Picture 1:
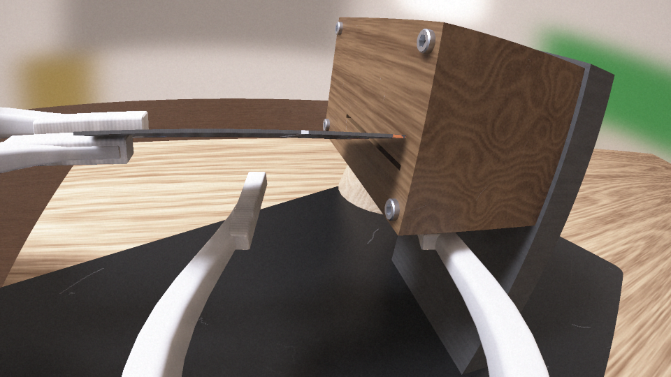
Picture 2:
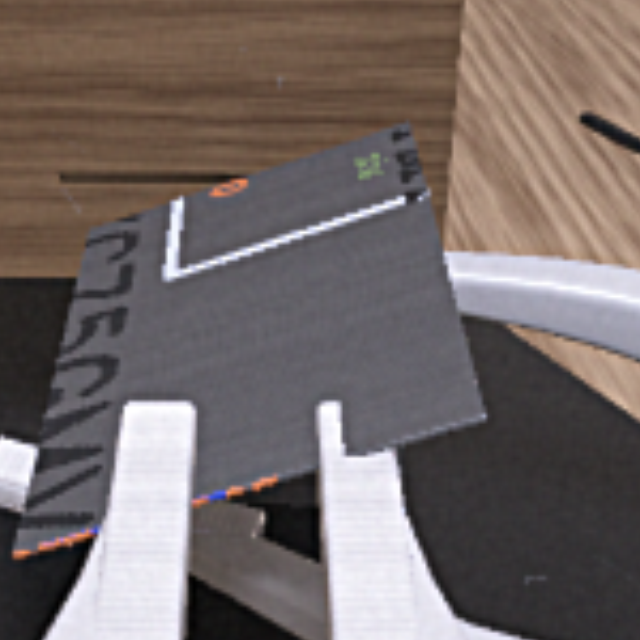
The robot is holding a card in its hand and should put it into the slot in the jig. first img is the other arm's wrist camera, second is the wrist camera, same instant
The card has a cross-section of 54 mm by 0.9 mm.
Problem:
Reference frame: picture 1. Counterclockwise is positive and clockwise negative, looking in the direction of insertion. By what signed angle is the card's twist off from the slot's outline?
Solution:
+20°
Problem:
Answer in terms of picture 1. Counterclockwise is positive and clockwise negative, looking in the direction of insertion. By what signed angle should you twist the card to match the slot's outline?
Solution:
-20°
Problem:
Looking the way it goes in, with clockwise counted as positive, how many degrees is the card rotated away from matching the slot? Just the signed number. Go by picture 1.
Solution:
-20
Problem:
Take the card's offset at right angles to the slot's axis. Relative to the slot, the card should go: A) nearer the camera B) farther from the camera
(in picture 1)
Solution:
B
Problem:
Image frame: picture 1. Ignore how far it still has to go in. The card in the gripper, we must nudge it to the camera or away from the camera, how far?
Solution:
Away from the camera, 3 mm.
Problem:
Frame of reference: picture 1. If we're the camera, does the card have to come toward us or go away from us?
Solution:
away from us
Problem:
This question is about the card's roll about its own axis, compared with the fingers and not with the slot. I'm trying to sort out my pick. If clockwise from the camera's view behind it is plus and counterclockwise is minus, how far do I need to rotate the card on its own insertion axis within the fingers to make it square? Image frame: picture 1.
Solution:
20°
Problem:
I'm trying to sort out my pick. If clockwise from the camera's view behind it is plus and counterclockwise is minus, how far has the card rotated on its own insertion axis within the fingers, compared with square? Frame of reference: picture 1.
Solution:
-20°
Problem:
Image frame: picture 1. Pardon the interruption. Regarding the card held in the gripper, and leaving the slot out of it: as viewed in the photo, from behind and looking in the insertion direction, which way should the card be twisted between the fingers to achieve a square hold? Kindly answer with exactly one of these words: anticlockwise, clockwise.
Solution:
clockwise
